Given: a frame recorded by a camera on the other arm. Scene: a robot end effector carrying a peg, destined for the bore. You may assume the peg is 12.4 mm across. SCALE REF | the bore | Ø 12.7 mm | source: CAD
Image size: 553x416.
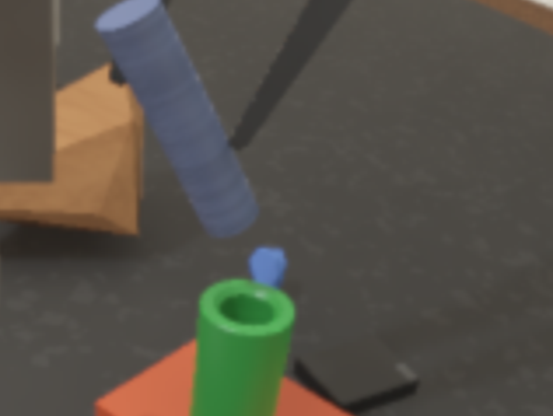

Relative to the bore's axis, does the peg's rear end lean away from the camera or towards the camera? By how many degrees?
Towards, 13°
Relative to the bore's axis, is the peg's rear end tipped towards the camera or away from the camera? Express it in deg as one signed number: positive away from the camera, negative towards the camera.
-13
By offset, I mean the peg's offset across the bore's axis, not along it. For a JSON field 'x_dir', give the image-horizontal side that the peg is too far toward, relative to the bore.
left
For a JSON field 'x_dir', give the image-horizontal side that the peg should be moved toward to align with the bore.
right
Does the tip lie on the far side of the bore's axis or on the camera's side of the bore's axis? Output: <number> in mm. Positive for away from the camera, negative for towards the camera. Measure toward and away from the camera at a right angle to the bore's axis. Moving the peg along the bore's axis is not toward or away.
+3.8
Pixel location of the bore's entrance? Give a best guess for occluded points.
[247, 305]
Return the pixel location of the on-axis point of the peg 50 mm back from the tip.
[128, 14]
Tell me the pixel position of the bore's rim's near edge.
[246, 321]
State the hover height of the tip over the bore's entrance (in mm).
19.2 mm
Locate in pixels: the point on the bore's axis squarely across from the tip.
[257, 229]
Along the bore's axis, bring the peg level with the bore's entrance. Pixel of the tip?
[223, 292]
